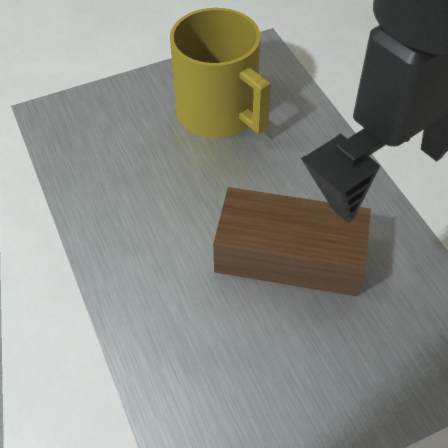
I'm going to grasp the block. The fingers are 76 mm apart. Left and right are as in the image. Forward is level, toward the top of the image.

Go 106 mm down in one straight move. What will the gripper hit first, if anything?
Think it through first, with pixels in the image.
Path of the gripper's tip: [388, 183] to [361, 271]
Height above the table: 142 mm to 35 mm
Nothing is in the way.
Answer: Nothing
